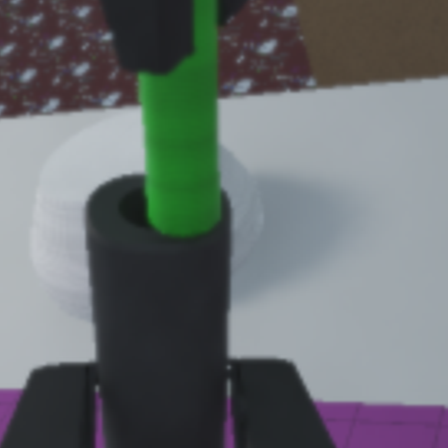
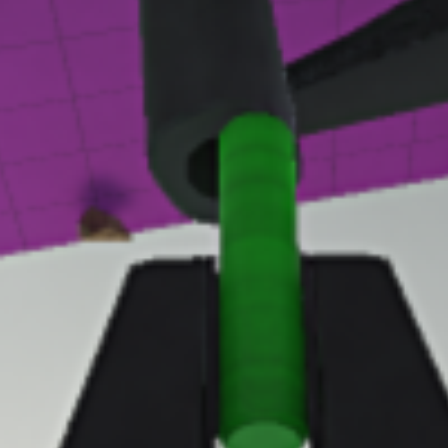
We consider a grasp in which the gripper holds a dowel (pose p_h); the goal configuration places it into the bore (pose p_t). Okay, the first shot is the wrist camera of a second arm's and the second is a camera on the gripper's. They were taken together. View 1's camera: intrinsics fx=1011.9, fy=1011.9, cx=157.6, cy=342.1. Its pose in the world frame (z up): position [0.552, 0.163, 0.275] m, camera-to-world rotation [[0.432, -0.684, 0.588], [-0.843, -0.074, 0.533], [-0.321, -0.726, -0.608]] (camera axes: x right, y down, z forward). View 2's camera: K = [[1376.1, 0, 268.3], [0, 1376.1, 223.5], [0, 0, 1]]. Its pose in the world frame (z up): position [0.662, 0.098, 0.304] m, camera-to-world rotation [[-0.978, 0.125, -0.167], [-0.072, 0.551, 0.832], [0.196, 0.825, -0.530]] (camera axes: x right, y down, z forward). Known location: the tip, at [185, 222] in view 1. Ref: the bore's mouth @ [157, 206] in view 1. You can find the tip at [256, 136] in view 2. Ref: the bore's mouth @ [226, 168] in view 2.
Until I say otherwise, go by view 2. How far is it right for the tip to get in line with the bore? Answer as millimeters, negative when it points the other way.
-4
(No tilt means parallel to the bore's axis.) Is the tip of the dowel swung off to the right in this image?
Yes.
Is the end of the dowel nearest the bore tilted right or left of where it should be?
right
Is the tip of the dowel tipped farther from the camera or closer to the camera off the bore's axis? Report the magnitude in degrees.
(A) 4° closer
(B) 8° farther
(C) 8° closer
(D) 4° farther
A
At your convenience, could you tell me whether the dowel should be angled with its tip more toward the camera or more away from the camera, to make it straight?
Away
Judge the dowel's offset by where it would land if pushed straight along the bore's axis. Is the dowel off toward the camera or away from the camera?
toward the camera
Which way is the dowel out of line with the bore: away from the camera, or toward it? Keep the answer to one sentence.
It is out of line toward the camera.
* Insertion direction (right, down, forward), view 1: [0.02, 0.75, 0.67]
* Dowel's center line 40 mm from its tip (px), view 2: [263, 409]
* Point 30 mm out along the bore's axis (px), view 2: [248, 346]
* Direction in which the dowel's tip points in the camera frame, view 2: [-0.02, -0.70, 0.71]
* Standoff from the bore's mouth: 1 mm
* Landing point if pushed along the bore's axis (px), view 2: [255, 130]
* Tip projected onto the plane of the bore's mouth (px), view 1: [185, 231]
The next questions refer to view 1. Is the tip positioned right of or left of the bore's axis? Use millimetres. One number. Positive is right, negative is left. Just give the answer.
3
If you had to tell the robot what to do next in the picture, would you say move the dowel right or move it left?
I'd say move it left.
